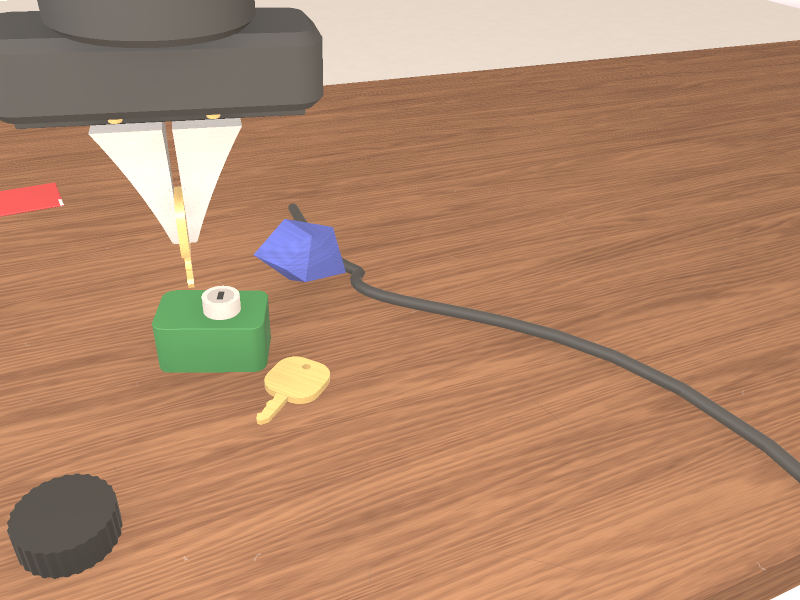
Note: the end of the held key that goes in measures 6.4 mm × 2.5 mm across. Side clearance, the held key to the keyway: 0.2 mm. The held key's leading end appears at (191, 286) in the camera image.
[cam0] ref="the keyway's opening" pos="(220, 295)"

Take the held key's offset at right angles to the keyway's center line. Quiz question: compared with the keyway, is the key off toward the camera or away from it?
Toward it

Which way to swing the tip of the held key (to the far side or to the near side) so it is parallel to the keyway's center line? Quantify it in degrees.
0°

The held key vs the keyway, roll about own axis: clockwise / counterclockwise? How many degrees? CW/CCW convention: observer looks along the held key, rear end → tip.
Hard to tell from this view: somewhere between 9° clockwise and 23° counterclockwise. A closer look or another angle would help.

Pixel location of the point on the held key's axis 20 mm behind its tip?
(186, 247)

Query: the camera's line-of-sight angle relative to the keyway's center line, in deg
57

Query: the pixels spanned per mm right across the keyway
2.2

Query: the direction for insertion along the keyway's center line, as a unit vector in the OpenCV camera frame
[-0.04, 0.83, 0.55]

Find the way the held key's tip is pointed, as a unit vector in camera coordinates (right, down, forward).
[-0.04, 0.83, 0.55]

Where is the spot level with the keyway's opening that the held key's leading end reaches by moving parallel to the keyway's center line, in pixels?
(194, 306)

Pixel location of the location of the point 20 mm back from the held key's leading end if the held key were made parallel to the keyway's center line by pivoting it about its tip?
(186, 247)
